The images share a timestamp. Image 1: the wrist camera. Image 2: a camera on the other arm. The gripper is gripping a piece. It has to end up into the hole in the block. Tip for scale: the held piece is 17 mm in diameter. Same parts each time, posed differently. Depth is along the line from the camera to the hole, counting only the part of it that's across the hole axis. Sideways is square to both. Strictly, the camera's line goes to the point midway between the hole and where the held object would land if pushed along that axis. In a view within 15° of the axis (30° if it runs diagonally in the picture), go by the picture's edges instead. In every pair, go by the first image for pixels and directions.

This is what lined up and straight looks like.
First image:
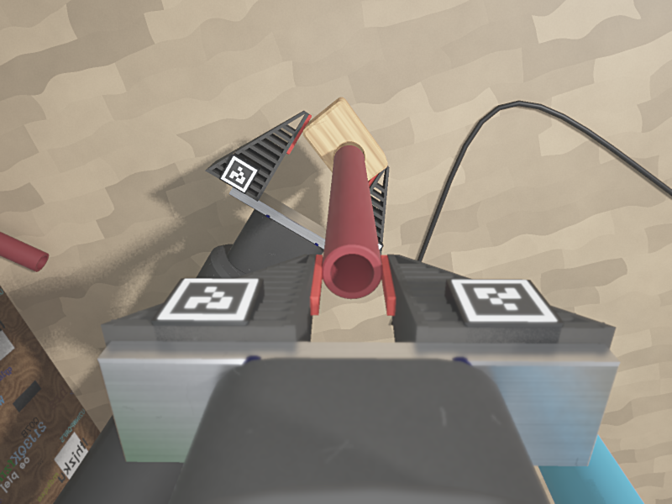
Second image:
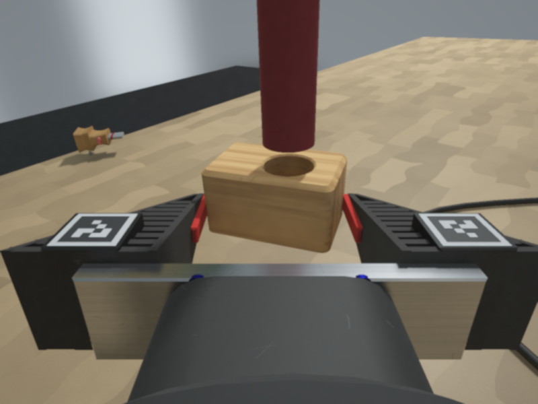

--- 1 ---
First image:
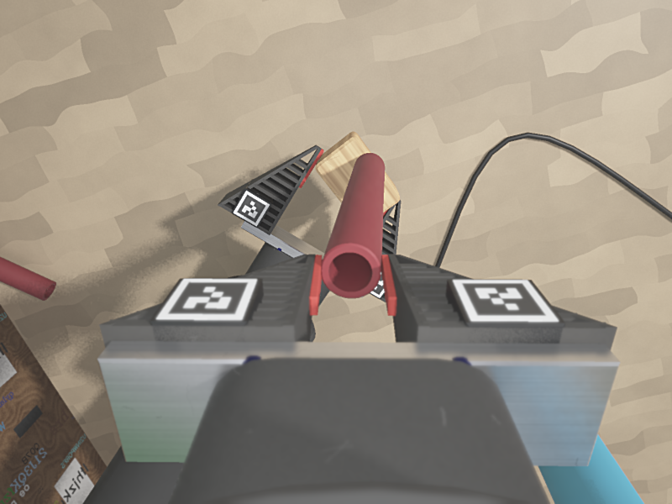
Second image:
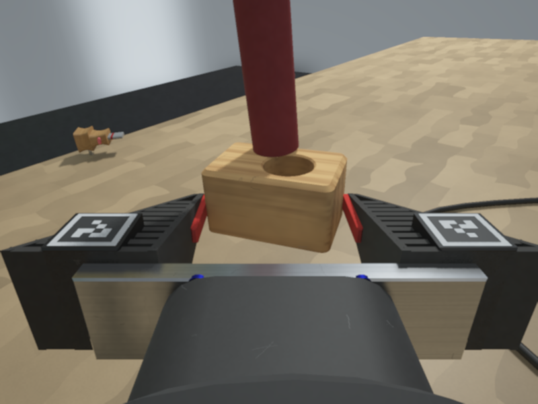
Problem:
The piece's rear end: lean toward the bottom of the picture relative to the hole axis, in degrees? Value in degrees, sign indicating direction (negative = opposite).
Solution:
0

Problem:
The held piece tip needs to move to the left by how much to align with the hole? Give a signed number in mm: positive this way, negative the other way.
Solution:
4

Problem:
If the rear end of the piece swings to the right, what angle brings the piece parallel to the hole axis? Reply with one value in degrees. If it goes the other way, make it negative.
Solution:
5

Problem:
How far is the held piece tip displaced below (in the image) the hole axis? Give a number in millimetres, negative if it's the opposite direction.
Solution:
-14

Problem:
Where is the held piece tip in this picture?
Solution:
(369, 168)

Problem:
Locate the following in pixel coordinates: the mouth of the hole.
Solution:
(361, 192)

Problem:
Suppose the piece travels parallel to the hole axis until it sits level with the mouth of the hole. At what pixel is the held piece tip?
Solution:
(369, 167)

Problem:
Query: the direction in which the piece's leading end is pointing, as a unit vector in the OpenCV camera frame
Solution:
[0.10, -0.39, 0.92]

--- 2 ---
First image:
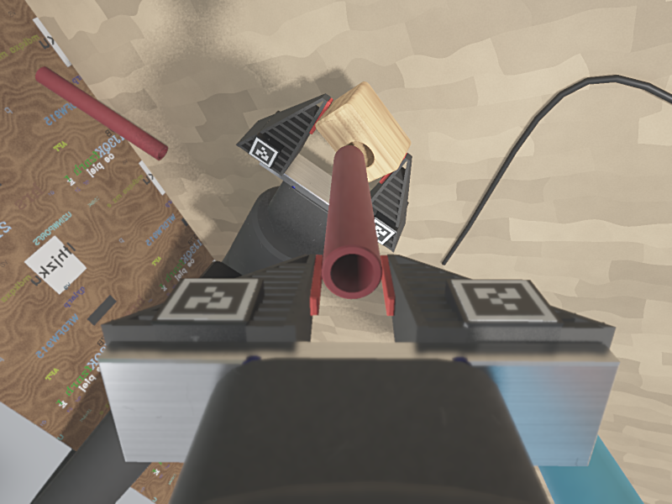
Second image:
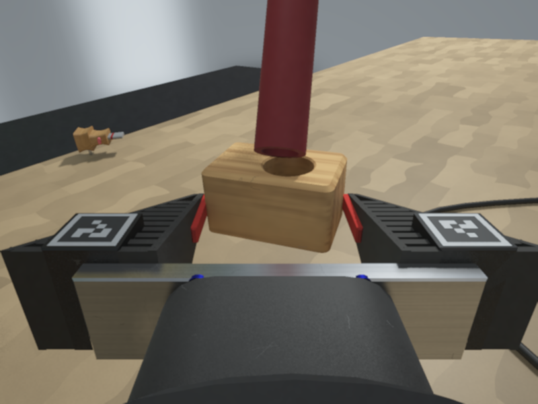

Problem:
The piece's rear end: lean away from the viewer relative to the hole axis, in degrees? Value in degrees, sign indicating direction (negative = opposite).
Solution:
-34

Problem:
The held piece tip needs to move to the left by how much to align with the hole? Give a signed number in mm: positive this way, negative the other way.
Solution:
-3

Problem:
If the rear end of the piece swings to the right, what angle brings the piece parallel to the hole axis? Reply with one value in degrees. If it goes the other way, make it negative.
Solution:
-8

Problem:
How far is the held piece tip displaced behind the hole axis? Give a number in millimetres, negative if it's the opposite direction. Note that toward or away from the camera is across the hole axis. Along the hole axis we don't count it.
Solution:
2

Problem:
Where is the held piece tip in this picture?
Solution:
(349, 160)

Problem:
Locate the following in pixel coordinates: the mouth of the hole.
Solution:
(359, 155)

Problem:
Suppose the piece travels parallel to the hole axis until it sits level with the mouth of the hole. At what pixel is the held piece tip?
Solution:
(352, 155)

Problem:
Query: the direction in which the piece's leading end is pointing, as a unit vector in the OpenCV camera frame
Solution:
[0.02, -0.42, 0.91]
